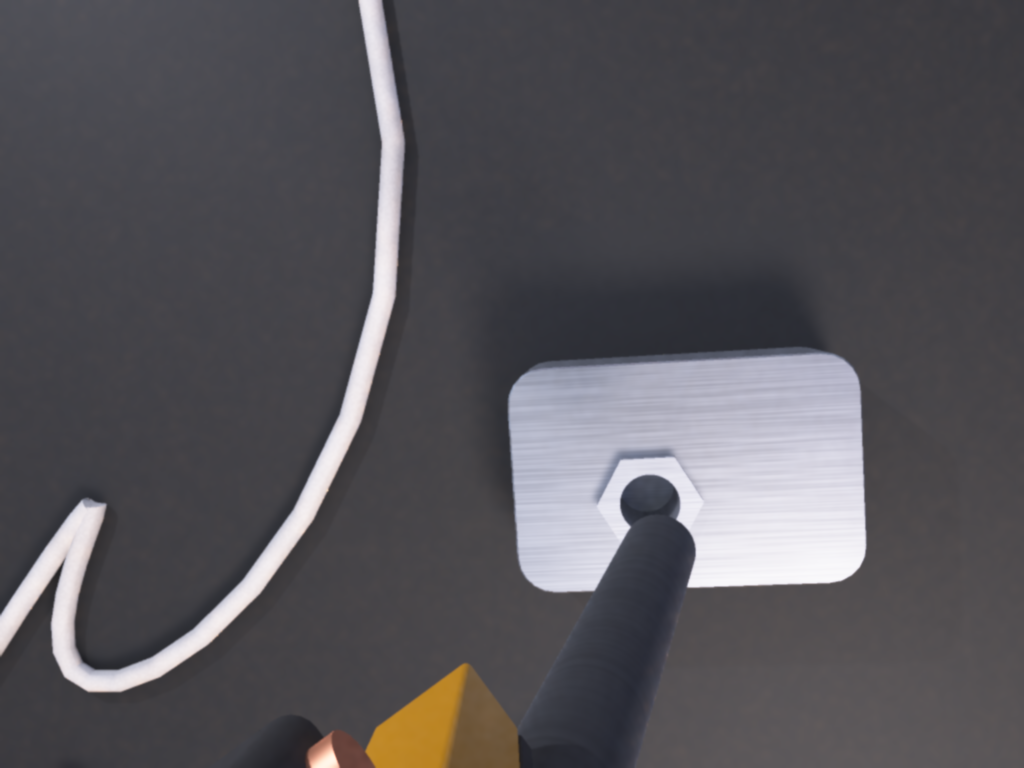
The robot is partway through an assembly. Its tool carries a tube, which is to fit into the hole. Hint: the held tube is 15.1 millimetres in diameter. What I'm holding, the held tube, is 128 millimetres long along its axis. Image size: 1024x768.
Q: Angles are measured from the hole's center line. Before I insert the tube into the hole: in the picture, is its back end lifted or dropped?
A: Dropped
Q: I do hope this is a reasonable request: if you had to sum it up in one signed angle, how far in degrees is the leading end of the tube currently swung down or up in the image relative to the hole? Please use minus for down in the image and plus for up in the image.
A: +3°
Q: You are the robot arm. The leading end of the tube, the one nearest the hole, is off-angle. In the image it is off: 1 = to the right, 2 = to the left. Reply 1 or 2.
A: 1
